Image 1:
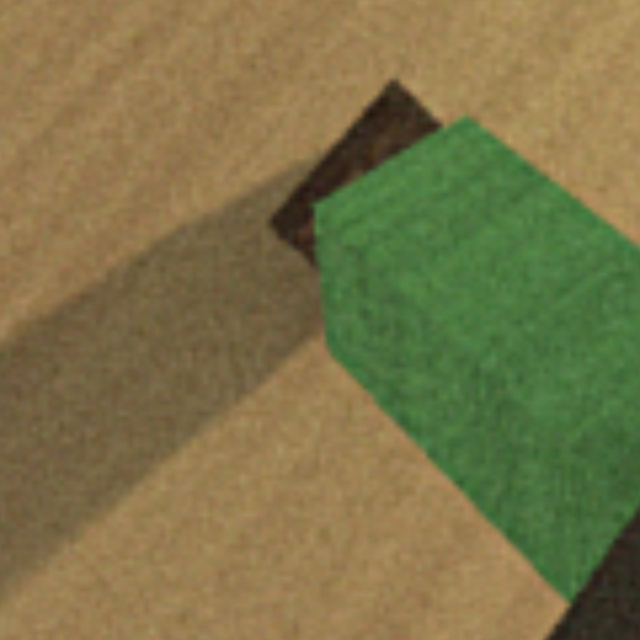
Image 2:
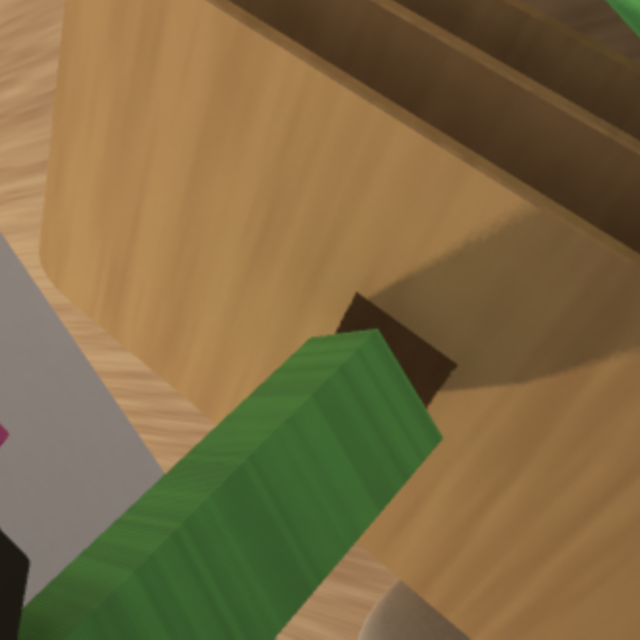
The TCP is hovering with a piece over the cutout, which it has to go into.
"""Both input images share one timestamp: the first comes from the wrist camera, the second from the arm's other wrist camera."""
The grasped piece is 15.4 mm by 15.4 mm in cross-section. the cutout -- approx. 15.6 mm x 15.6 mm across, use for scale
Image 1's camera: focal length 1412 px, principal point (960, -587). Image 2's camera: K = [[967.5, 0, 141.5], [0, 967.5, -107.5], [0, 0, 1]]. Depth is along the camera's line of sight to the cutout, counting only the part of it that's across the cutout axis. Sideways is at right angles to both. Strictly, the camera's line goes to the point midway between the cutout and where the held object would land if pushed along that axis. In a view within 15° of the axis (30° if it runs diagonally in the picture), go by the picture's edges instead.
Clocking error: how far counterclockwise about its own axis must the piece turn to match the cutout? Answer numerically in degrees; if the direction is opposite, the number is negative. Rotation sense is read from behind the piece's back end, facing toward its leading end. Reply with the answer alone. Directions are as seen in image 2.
28
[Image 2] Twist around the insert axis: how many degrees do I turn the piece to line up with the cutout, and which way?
28°, counterclockwise
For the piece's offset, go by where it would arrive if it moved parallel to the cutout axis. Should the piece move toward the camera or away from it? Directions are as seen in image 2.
away
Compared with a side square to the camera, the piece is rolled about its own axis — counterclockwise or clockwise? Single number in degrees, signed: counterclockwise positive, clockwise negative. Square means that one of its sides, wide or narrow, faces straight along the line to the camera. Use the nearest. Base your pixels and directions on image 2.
-22
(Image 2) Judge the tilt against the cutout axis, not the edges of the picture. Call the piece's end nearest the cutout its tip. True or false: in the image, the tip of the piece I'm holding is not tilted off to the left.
True
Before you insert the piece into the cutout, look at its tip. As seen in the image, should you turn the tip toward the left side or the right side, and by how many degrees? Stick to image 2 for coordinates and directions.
The left side, 11 degrees
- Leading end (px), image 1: (399, 228)
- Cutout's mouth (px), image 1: (380, 192)
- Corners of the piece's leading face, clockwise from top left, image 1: (313, 206), (466, 113), (475, 248), (327, 351)
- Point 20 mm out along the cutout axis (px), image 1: (483, 272)
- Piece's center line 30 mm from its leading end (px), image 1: (599, 408)
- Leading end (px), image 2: (373, 384)
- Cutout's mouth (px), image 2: (389, 354)
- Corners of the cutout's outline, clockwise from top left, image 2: (356, 291), (458, 364), (422, 415), (329, 344)
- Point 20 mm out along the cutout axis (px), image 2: (321, 471)
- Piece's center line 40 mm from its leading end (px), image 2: (160, 607)
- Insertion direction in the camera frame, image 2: [0.61, -0.44, 0.66]
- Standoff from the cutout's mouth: 6.3 mm
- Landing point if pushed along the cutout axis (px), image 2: (393, 350)
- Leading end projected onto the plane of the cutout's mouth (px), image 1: (369, 205)
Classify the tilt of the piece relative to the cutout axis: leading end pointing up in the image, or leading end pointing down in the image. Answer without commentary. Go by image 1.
Up
